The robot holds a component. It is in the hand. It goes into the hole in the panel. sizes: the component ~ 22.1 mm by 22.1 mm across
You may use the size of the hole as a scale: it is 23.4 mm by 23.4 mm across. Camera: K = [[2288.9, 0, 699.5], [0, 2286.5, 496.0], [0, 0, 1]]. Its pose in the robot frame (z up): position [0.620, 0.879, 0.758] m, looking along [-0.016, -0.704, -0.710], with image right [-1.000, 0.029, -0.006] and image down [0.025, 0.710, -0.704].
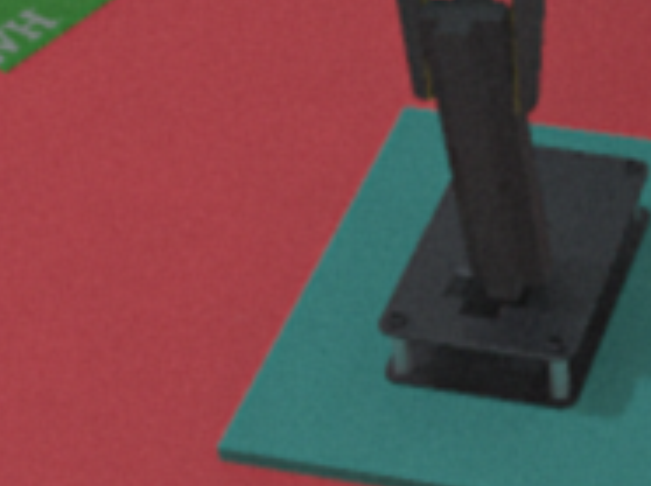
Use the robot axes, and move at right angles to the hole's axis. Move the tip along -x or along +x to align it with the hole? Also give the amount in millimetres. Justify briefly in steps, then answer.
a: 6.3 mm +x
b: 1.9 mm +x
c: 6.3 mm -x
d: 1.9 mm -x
Move right ≈ -6.7 mm, along [-1.00, -0.09, 0.00]
Move farther from the camera ≈ -4.1 mm, along [0.09, -1.00, 0.00]
x: -6.7 × -1.0 + -4.1 × 0.09 = 6.3 mm
=> a
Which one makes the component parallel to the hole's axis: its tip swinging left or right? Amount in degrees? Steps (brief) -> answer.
Tip at (513, 273)
50 mm back along its center line: (487, 134)
If it were straight, that would be at (501, 131)
The difference has a component of 14.6 px left
At about 3.7 px/mm, that's 14.6 / 3.7 = 3.9 mm
Its upper end leans asin(3.9 / 50) = 4° that way, so its tip points right
=> left, 4°
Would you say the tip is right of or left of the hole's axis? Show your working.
Tip at (513, 273), hole at (491, 289)
Gap along the axis ≈ 1.7 mm
Pushed straight in, it lands at (513, 278)
Its miss has a component of 23.3 px right
Scale that way ≈ 3.5 px/mm
Offset = 23.3 / 3.5 = 6.7 mm
=> right
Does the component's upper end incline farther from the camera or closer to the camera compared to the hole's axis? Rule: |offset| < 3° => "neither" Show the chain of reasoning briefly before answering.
Tip at (513, 273)
50 mm back along its center line: (487, 134)
If it were straight, that would be at (501, 131)
The difference has a component of 1.3 px closer to the camera
At about 2.2 px/mm, that's 1.3 / 2.2 = 0.6 mm
Its upper end leans asin(0.6 / 50) = 1° that way, so its tip points farther from the camera
=> neither
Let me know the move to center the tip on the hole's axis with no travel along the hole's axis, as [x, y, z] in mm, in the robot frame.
[6.3, 4.7, 0.0]
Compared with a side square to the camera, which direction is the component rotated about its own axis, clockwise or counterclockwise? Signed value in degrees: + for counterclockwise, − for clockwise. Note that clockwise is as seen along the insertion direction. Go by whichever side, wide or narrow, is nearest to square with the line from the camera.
-23
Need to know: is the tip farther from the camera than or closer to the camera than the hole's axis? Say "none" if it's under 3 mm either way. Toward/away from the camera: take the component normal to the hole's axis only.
farther
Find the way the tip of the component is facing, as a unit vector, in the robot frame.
[-0.08, -0.02, -1.00]
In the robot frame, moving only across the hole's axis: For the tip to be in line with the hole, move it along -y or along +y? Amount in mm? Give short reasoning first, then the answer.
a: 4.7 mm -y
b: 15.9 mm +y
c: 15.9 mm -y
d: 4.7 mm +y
Move right ≈ -6.7 mm, along [-1.00, -0.09, 0.00]
Move farther from the camera ≈ -4.1 mm, along [0.09, -1.00, 0.00]
y: -6.7 × -0.09 + -4.1 × -1.0 = 4.7 mm
=> d
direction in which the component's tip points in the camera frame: [0.08, 0.69, 0.72]
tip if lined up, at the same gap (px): (490, 284)
